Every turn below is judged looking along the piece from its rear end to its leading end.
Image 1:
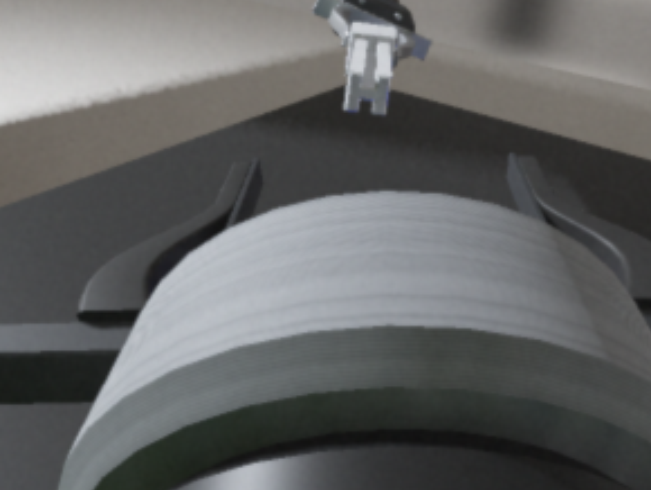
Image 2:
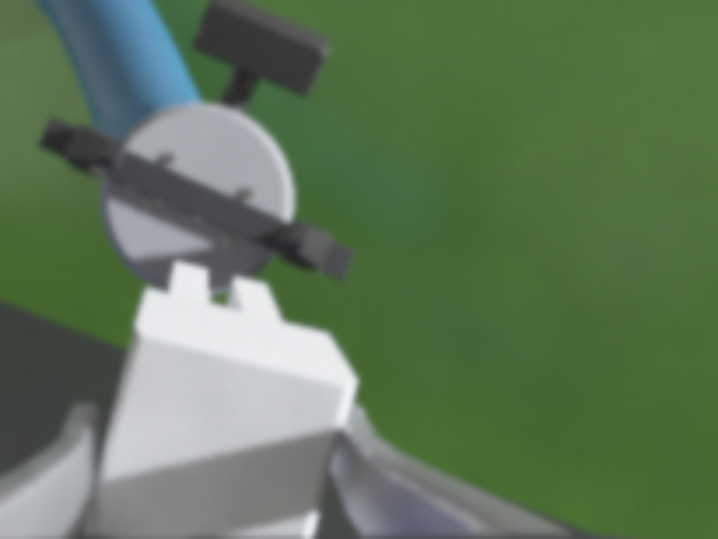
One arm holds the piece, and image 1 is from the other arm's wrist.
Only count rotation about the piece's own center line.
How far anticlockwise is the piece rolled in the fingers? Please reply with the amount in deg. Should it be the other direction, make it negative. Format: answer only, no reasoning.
-15
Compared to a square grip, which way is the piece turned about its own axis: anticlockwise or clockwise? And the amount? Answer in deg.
clockwise, 15°
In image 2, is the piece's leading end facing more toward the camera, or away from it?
away
